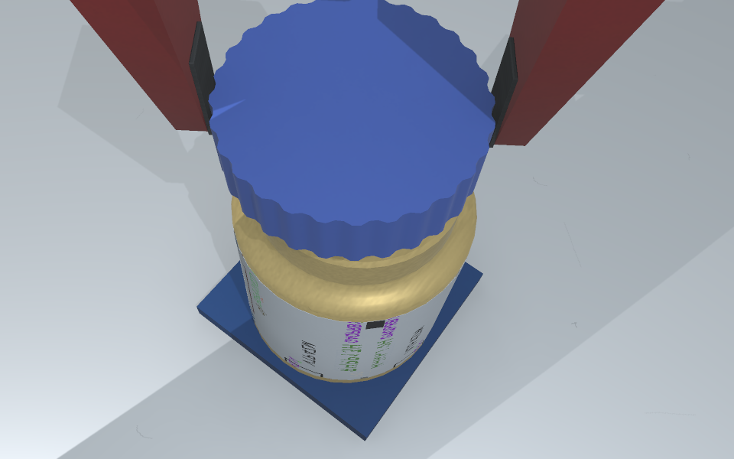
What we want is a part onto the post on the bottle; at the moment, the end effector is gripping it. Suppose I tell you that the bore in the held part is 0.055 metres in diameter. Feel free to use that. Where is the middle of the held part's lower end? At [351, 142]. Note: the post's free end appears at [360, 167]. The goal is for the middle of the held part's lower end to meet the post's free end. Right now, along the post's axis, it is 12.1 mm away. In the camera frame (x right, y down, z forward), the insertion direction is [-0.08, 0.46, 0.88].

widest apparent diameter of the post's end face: 208 px
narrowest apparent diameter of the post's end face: 175 px
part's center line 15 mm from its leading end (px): [353, 101]
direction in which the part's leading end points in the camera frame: [-0.04, 0.46, 0.89]
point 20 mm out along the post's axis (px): [366, 118]
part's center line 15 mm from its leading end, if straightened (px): [355, 101]
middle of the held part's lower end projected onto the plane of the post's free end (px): [348, 171]

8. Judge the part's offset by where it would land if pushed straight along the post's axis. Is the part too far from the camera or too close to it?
Too close to the camera, by 1.5 mm.

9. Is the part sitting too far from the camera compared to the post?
No

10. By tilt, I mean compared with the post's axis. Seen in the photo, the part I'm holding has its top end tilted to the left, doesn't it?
Yes

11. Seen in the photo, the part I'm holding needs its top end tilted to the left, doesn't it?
No

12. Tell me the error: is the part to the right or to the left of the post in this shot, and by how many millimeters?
To the left, 2.7 millimeters

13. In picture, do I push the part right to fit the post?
Yes
